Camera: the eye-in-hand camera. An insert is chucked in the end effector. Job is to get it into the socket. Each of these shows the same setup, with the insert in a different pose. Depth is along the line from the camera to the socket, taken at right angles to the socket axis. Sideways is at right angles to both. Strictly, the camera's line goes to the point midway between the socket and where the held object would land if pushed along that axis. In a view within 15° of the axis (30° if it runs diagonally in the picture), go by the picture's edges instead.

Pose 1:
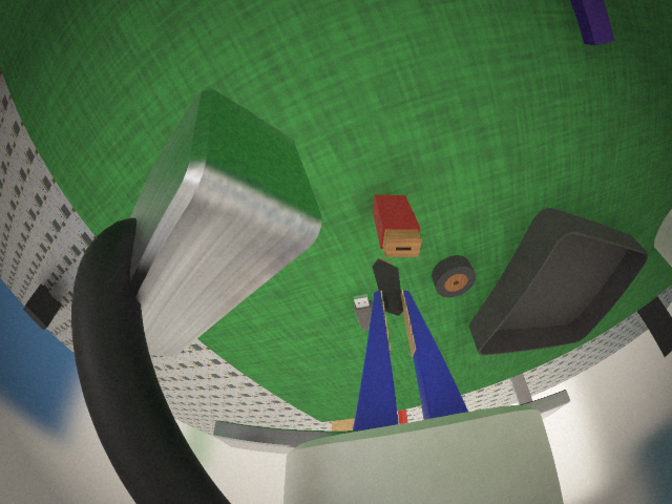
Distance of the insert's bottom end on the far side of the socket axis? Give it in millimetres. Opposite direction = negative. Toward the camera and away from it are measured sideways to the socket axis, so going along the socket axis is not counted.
1.2
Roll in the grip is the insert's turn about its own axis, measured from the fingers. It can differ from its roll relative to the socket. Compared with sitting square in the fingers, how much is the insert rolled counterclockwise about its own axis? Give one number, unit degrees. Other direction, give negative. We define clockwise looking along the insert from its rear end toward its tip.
-29
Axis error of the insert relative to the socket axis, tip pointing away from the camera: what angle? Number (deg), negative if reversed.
0
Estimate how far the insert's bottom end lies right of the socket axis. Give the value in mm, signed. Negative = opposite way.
-12.1
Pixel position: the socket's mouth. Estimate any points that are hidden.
(403,248)

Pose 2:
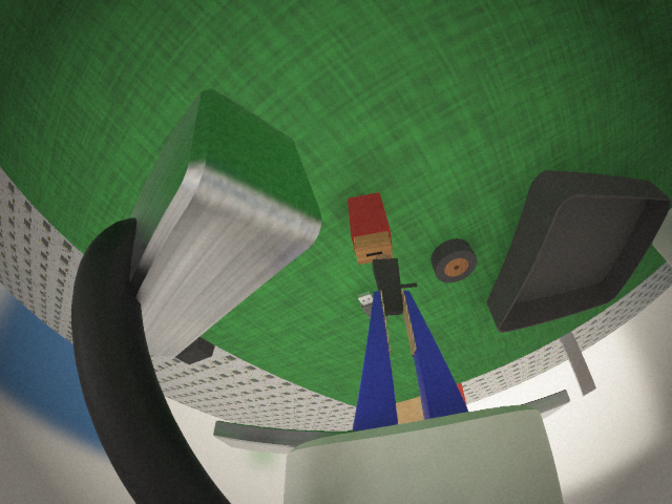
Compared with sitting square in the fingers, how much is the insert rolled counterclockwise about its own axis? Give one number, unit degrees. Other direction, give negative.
2
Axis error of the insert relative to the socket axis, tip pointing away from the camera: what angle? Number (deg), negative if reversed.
-6
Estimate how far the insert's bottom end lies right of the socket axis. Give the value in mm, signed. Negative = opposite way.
4.6
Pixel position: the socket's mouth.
(374,254)

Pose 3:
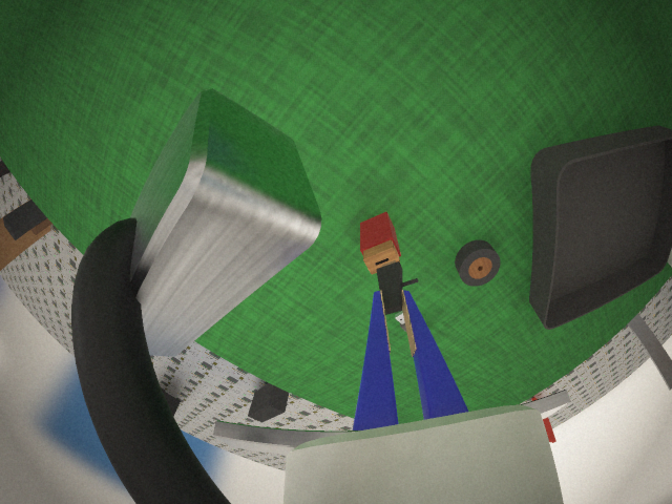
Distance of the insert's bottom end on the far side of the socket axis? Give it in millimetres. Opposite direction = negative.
-6.2
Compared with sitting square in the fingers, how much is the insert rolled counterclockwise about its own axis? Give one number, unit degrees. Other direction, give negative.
27
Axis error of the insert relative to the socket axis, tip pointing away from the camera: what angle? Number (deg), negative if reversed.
-3
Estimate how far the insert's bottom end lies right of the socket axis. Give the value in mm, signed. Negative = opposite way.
3.9
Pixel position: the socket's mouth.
(381,261)

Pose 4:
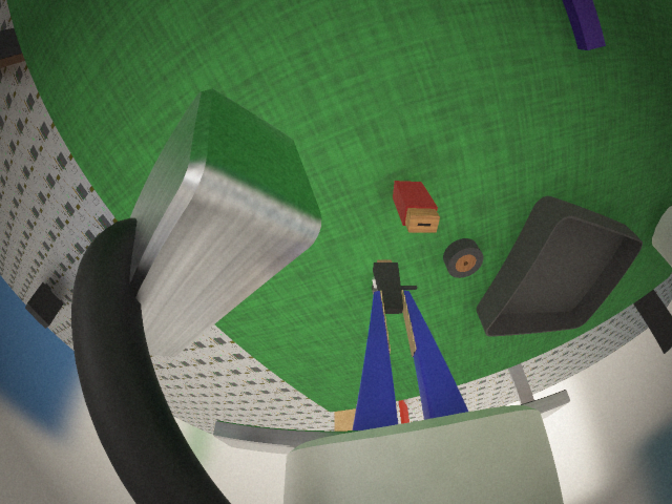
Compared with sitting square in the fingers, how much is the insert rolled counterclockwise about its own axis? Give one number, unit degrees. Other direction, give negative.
0
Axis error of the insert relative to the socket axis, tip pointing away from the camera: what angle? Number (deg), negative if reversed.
0
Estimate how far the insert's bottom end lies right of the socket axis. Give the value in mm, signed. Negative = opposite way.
-29.3
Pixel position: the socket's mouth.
(424,224)

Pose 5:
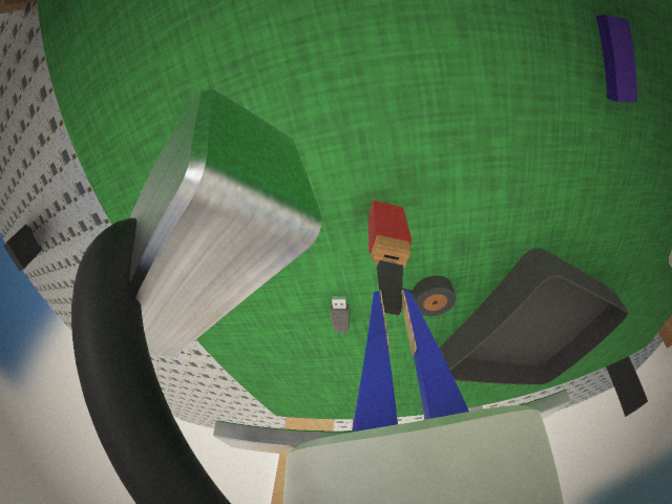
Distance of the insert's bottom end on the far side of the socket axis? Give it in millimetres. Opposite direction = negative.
-0.6
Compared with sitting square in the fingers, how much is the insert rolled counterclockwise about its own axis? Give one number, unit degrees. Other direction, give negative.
-11
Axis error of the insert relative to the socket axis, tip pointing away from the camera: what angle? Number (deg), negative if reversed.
-1
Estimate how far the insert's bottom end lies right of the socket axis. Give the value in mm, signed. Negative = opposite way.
-1.4
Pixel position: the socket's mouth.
(391,257)

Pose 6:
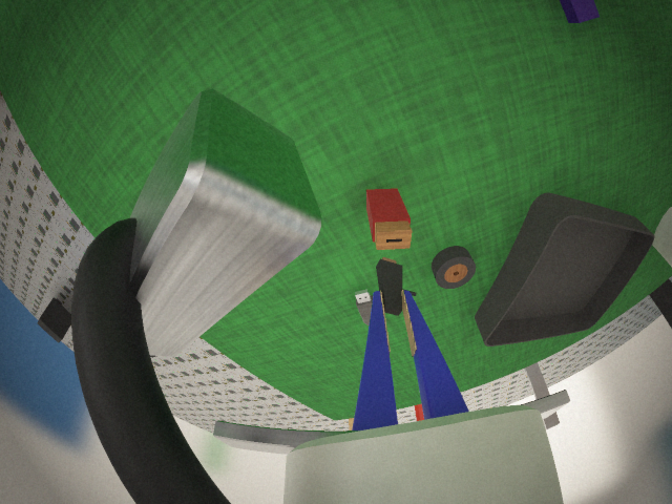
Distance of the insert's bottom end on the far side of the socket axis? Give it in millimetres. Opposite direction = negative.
5.2
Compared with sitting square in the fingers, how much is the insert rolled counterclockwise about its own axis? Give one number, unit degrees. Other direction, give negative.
-16
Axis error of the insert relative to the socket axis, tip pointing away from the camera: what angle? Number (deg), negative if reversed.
0
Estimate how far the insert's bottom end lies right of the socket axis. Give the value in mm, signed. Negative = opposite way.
-5.4
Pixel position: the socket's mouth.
(394,240)

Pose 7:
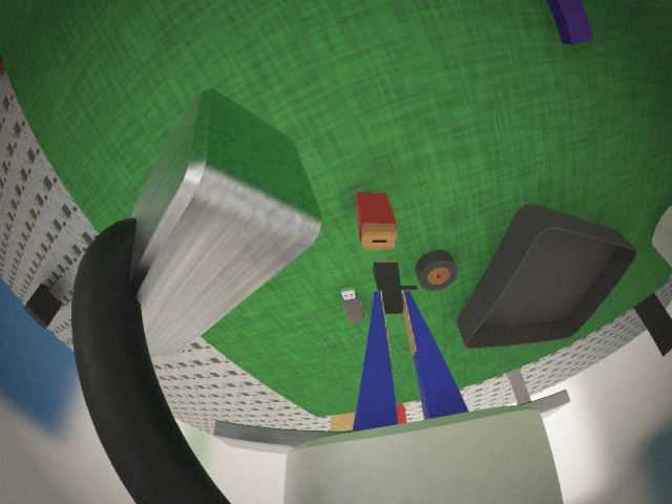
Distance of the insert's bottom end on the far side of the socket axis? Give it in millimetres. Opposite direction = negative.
0.0
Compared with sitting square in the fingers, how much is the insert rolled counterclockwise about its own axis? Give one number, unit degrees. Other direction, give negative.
0
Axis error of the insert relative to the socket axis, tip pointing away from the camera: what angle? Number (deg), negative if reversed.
0
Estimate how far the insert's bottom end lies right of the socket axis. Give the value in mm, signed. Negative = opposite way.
0.0
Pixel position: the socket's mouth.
(379,241)

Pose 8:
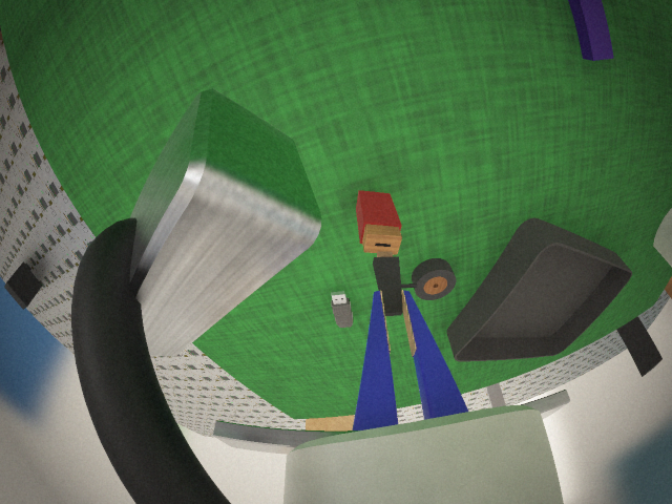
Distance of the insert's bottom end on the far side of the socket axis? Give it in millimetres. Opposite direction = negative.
-0.1
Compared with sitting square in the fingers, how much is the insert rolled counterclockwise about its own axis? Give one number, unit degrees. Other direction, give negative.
0
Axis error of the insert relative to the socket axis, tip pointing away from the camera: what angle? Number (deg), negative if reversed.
-15
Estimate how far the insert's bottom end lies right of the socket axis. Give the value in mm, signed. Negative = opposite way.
-0.1
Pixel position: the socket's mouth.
(382,244)
